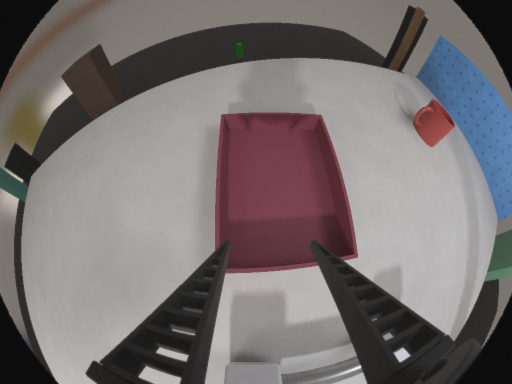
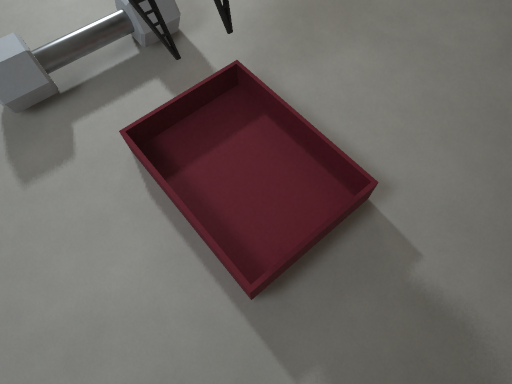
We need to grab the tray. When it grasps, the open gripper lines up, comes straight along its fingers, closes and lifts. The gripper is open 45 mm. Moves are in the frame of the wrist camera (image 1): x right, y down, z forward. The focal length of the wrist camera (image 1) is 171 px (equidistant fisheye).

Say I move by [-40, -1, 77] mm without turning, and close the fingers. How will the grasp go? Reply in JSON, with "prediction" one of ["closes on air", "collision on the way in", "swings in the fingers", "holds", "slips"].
{"prediction": "holds"}

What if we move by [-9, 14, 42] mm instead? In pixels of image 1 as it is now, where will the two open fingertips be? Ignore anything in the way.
[227, 245] and [282, 246]

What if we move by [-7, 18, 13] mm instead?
[224, 263] and [292, 264]
